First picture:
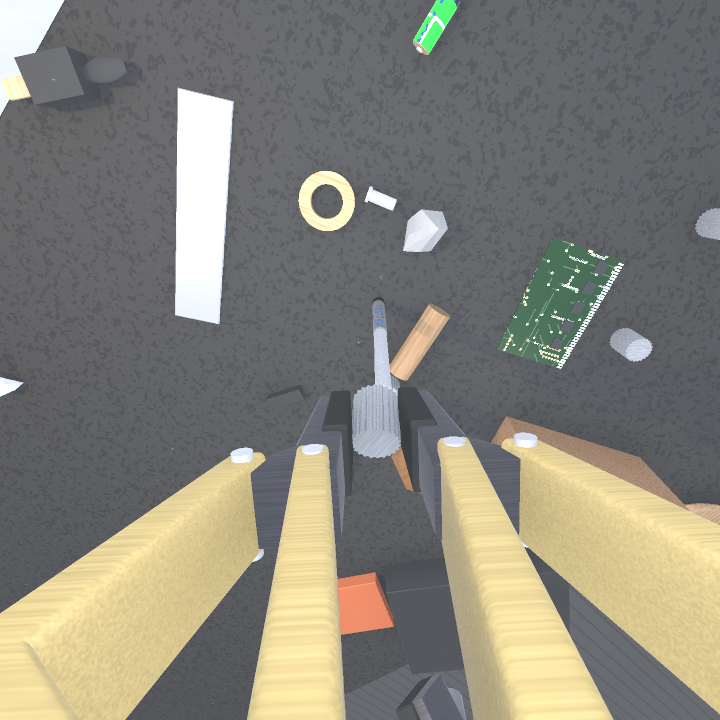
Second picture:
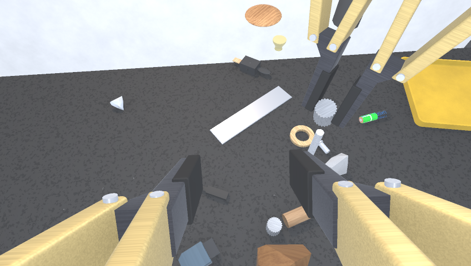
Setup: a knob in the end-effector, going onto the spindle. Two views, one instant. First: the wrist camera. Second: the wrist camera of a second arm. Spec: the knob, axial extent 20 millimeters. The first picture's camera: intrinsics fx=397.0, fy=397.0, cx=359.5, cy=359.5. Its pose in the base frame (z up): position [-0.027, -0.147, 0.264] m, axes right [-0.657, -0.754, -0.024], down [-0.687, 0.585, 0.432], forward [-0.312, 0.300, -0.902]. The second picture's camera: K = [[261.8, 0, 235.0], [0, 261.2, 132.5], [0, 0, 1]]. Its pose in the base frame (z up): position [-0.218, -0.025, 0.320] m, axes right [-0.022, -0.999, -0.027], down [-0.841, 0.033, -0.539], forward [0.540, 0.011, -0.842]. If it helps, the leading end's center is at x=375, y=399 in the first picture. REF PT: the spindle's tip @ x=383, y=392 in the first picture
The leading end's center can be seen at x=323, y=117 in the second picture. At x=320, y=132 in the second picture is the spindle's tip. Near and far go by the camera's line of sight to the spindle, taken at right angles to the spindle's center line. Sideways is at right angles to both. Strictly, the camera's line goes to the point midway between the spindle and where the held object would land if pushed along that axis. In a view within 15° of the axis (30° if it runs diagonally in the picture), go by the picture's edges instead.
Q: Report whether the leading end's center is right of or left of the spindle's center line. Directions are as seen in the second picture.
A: left

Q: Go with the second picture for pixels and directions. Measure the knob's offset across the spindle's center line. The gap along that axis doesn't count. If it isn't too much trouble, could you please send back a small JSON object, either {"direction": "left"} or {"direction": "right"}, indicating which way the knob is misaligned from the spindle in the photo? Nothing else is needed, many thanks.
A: {"direction": "left"}

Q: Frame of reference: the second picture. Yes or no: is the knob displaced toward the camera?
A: No

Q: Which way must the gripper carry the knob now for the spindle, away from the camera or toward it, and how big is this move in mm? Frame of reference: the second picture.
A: Toward the camera, 5.5 mm.

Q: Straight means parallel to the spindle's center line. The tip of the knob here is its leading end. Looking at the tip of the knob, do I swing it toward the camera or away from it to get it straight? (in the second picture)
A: Toward

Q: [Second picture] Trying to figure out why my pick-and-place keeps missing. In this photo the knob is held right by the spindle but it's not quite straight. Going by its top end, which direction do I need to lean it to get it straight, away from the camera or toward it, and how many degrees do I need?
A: Away from the camera, 16.9°
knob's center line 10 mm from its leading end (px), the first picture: x=375, y=421
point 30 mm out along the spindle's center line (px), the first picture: x=386, y=436
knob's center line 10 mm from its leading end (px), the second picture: x=324, y=112
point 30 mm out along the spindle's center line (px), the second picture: x=329, y=111
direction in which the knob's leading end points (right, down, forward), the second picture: [0.22, 0.32, 0.92]
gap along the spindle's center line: 14.0 mm
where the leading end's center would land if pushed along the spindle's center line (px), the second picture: x=319, y=126
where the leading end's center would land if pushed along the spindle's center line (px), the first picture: x=375, y=381
